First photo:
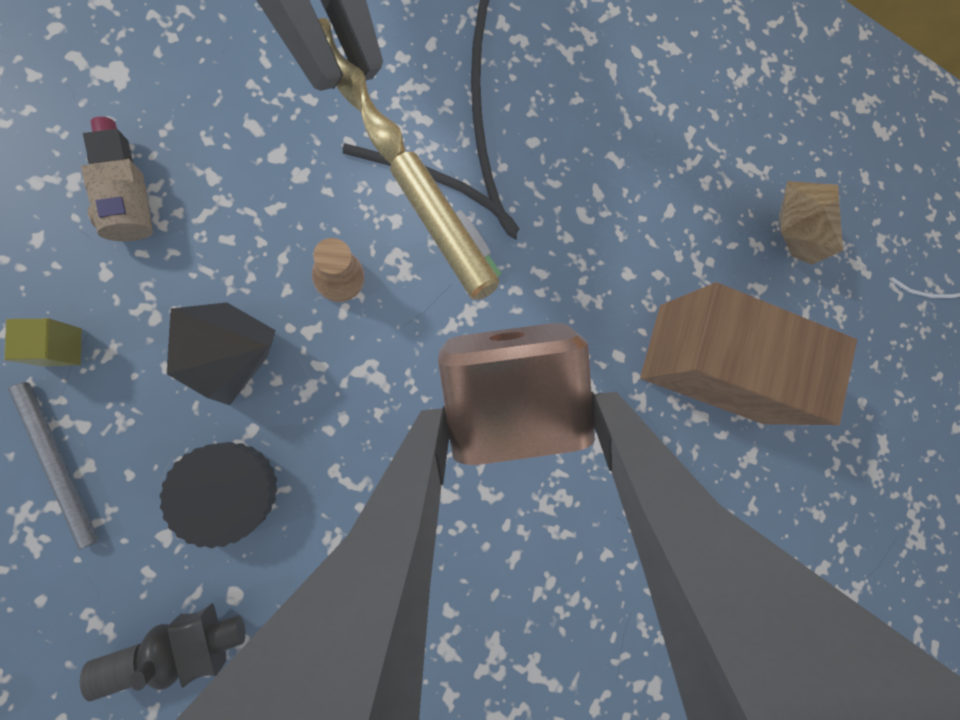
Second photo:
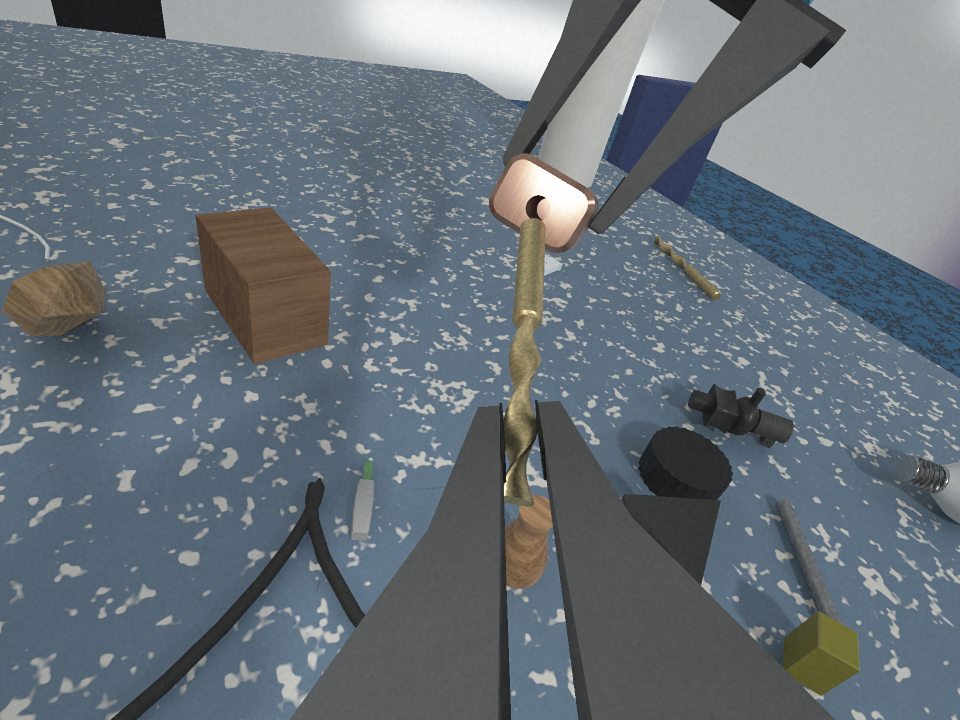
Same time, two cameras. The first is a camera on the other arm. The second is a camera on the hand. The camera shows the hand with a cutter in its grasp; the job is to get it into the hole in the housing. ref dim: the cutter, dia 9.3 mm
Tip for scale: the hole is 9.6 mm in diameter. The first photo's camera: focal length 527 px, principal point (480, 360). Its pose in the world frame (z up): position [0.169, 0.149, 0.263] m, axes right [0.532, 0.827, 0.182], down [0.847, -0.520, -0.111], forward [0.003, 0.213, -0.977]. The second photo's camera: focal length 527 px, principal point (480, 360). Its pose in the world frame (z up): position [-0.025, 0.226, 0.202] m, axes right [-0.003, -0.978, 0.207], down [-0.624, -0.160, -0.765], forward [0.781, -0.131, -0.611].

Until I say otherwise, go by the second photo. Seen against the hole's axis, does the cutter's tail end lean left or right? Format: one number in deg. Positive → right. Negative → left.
7

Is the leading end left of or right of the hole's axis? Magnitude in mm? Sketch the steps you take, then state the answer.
Leading end at (532, 227), hole at (538, 208)
Gap along the axis ≈ 11.7 mm
Pushed straight in, it lands at (538, 227)
Its miss has a component of 0.6 px right
Scale that way ≈ 2.6 px/mm
Offset = 0.6 / 2.6 = 0.2 mm
=> right, 0.2 mm

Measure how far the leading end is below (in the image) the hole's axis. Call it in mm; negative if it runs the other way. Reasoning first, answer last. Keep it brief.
Leading end at (532, 227), hole at (538, 208)
Gap along the axis ≈ 11.7 mm
Pushed straight in, it lands at (538, 227)
Its miss has a component of 18.7 px down in the image
Scale that way ≈ 2.72 px/mm
Offset = 18.7 / 2.72 = 6.9 mm
=> 6.9

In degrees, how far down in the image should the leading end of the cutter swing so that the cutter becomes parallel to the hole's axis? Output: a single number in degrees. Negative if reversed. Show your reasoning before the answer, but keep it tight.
Leading end at (532, 227)
50 mm back along its center line: (526, 328)
If it were straight, that would be at (501, 229)
The difference has a component of 102.1 px down in the image
At about 3.48 px/mm, that's 102.1 / 3.48 = 29.3 mm
Its tail end leans asin(29.3 / 50) = 36° that way, so its leading end points up in the image
=> 36
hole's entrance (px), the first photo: (507, 336)
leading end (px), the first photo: (486, 291)
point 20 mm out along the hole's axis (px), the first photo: (498, 260)
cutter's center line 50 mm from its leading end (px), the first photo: (398, 155)
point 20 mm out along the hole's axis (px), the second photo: (528, 207)
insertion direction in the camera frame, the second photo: [0.27, -0.25, 0.93]
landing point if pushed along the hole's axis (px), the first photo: (492, 333)
